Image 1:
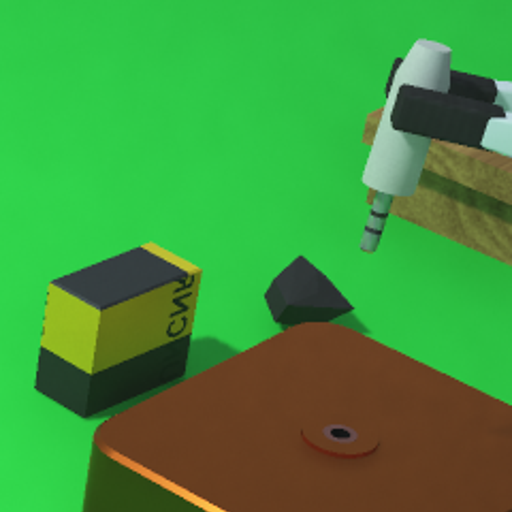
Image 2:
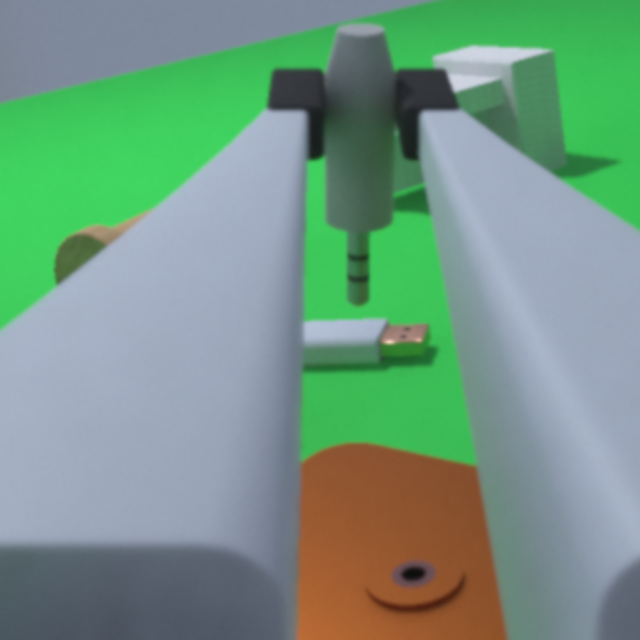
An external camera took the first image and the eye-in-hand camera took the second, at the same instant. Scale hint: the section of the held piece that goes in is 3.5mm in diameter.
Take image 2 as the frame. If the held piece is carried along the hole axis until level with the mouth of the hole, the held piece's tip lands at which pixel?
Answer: [396, 567]

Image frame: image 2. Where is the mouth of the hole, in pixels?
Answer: [413, 574]

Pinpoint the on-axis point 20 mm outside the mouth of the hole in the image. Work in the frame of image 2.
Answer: [396, 456]

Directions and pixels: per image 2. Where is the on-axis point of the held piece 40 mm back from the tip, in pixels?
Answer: [360, 52]

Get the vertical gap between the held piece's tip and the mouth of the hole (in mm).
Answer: 45 mm

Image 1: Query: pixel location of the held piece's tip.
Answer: [367, 250]

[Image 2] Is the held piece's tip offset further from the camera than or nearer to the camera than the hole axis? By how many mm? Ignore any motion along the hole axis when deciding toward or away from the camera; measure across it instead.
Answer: Further, 2 mm

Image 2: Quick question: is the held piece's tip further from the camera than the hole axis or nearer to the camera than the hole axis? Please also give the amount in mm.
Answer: Further, 2 mm

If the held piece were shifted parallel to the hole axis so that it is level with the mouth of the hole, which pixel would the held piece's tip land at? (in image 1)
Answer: [328, 438]

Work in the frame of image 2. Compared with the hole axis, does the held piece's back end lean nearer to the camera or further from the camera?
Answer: Nearer

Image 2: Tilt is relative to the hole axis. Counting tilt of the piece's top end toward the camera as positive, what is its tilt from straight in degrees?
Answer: 7°

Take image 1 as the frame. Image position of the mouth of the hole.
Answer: [340, 433]

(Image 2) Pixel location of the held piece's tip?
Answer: [358, 302]

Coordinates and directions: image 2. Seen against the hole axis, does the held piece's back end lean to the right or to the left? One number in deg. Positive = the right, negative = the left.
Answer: 8

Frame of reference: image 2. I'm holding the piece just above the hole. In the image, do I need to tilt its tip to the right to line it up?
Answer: Yes

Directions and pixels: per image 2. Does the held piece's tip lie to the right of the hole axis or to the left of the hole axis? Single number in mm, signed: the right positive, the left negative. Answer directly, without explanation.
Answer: -2
